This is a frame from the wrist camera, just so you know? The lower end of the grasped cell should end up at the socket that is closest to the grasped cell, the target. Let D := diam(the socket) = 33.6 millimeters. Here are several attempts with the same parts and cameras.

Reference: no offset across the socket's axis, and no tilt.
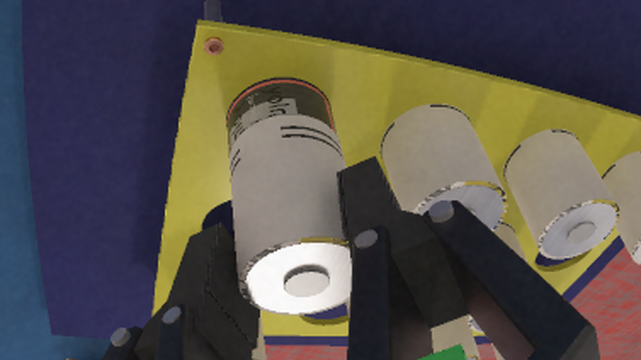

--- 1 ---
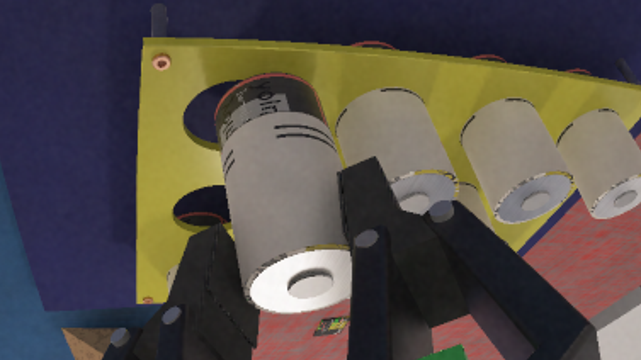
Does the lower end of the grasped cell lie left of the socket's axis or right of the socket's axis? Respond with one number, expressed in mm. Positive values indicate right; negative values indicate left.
+11
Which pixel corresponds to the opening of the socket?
[234, 117]
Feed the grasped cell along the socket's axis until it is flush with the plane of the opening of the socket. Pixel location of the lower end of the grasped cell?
[264, 97]
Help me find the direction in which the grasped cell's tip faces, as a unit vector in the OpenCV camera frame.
[-0.21, -0.81, 0.55]

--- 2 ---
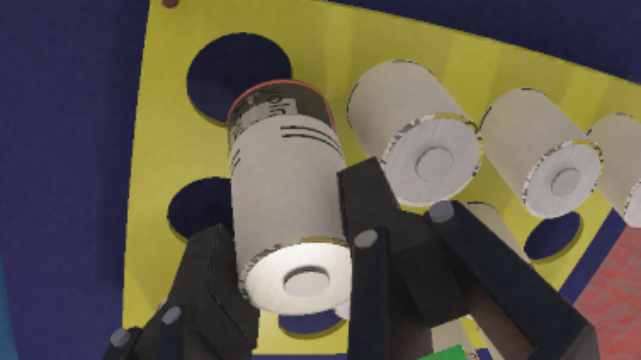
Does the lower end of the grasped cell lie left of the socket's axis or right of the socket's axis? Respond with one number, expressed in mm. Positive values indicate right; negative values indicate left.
+8
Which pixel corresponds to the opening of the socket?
[240, 82]
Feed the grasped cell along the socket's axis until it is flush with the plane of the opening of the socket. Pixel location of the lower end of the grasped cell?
[276, 112]
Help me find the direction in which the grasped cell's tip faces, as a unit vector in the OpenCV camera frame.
[-0.14, -0.77, 0.63]

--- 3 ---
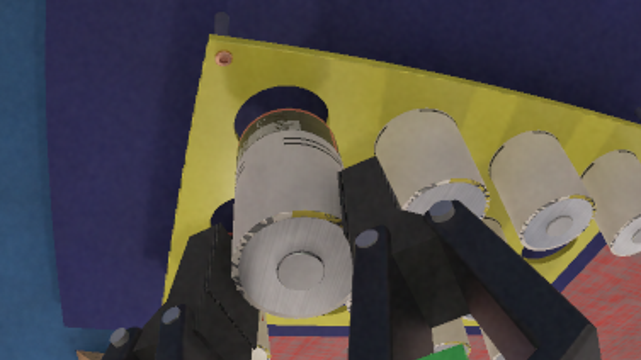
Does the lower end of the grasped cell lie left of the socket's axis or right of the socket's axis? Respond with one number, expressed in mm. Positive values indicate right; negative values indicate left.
0
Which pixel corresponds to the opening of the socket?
[282, 124]
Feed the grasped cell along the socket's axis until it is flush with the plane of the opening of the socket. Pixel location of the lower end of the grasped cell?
[282, 124]
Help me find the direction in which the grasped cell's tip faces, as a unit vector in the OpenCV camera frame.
[-0.08, -0.56, 0.82]

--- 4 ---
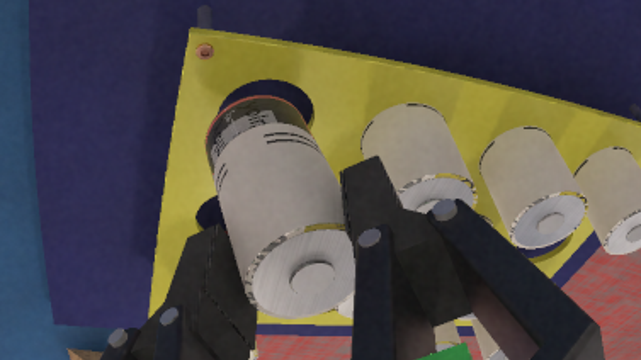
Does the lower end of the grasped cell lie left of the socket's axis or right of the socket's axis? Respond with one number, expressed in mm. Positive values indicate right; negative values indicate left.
-4
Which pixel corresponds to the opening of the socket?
[266, 119]
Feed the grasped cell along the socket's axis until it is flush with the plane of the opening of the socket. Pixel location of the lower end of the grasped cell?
[252, 112]
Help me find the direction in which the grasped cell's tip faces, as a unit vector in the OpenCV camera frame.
[-0.29, -0.66, 0.70]

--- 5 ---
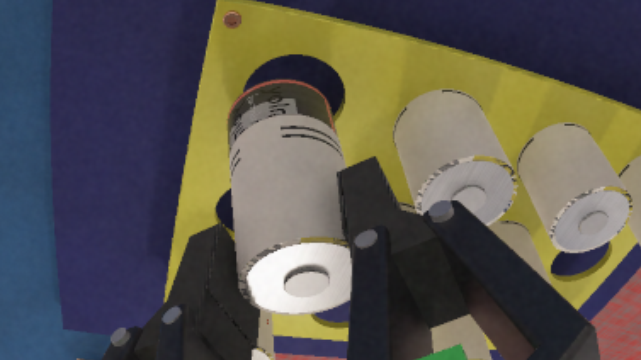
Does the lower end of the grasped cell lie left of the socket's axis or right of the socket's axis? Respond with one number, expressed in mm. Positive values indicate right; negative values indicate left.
-5
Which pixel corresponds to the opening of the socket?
[294, 99]
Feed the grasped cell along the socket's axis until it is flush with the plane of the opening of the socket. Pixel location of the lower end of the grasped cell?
[278, 106]
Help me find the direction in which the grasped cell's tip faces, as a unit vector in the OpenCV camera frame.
[-0.14, -0.77, 0.63]

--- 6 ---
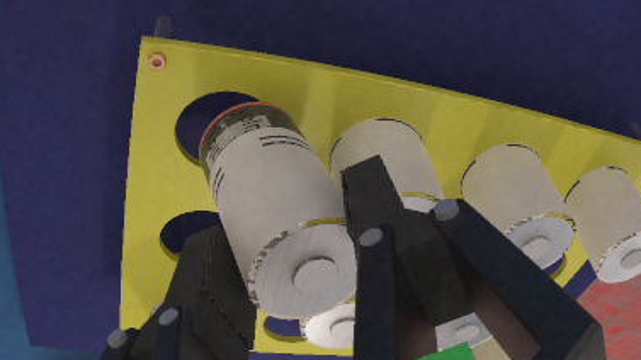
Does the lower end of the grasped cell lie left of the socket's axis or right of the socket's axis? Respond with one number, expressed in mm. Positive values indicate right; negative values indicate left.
+7
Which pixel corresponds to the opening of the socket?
[226, 134]
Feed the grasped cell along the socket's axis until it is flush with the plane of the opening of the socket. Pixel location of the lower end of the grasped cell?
[248, 139]
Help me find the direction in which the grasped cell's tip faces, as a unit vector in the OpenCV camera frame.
[-0.33, -0.61, 0.72]
